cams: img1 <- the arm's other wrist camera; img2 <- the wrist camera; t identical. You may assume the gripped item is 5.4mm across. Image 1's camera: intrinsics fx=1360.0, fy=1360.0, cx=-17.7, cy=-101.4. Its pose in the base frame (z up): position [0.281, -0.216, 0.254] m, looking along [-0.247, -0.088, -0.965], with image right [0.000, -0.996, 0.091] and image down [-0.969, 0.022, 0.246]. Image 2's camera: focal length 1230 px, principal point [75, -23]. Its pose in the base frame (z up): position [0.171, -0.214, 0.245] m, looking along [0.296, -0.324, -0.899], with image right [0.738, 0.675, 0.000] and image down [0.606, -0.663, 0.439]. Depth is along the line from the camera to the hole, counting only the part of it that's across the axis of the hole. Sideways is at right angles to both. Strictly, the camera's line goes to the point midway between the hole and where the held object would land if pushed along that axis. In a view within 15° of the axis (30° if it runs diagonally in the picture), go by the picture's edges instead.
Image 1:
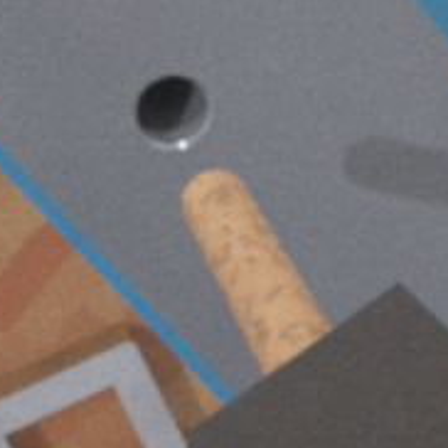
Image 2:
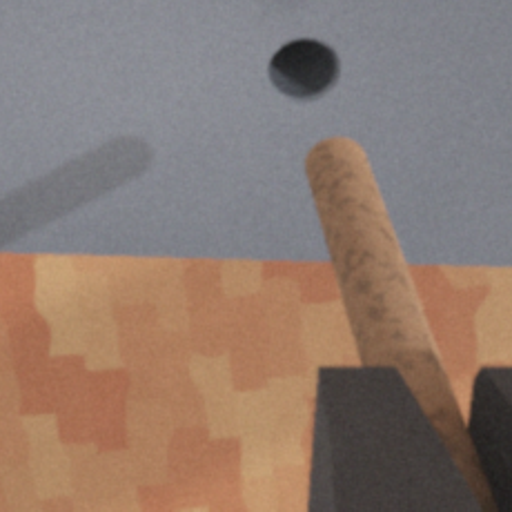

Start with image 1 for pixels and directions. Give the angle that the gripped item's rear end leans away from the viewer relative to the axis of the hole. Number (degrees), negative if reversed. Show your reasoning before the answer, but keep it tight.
If it were straight, the gripped item would be seen about 30° from end-on
It's seen about 30° from end-on
Its rear end leans 30 - 30 = 0°
=> 0
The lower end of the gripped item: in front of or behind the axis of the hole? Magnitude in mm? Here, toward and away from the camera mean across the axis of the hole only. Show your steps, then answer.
Image 1: tip at [214, 200], hole at [173, 112]
Image 2: tip at [335, 162], hole at [302, 70]
Let g be the gap along the axis, d the offset away from image 1's camera, and s the offset to the right in image 1
s ≈ -0.6 mm
In image 1 it looks 7.8 mm out along the axis: 0.45 g + 0.89 d = 7.8
In image 2 it looks 8.5 mm out along the axis: 0.53 g - 0.47 d + 0.71 s = 8.5
Solving: g = 17.0 mm, d = 0.2 mm
=> Behind, 0.2 mm
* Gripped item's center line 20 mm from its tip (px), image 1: [289, 336]
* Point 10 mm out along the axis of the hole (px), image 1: [199, 157]
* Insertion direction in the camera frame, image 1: [-0.09, -0.25, 0.97]
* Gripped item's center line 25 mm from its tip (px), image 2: [403, 367]
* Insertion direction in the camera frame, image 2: [0.00, -0.44, 0.90]
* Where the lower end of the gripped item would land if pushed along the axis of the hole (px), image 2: [302, 65]
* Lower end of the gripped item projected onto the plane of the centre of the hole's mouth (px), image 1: [167, 116]
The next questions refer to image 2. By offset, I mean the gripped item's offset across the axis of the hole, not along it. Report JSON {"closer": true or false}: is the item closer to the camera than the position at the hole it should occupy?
{"closer": true}
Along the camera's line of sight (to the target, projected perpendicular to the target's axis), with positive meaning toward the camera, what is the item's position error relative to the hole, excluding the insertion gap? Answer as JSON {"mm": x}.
{"mm": 0.6}
